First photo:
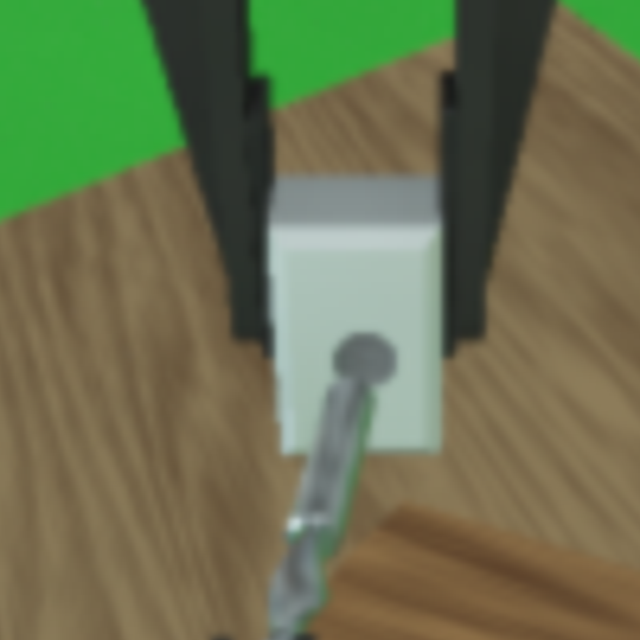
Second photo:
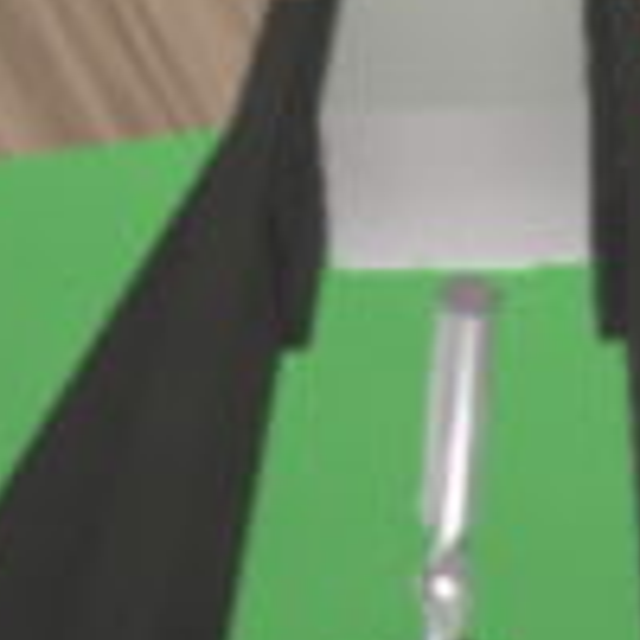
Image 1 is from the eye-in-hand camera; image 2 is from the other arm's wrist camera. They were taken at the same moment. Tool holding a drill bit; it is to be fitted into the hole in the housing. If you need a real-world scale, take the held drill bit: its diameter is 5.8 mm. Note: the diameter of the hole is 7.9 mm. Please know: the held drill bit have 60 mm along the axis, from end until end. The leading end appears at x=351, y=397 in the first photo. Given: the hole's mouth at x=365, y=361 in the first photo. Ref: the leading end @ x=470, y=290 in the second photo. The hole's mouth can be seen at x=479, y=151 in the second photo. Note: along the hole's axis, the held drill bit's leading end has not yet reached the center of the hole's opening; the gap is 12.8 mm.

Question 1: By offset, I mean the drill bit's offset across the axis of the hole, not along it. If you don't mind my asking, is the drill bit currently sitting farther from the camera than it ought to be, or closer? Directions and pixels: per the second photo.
closer

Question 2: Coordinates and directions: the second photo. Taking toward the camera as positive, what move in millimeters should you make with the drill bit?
-3 mm
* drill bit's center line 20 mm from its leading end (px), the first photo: x=324, y=500
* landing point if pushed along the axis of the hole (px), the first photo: x=354, y=339
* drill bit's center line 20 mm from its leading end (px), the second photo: x=454, y=457

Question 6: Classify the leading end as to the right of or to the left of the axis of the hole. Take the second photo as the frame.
left

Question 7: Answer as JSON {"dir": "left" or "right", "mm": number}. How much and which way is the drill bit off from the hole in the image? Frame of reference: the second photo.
{"dir": "left", "mm": 1}
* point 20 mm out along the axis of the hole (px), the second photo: x=487, y=329
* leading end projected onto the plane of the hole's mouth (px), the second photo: x=464, y=172

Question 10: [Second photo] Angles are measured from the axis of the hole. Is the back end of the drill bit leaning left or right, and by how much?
Left, 6.3°

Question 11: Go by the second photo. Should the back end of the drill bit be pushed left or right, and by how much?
Right, 6.3°

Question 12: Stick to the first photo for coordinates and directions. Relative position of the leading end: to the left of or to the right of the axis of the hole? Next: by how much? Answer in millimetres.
1 mm left

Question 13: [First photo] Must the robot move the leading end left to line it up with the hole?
no

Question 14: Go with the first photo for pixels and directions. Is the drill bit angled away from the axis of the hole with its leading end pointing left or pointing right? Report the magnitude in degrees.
6.3° right
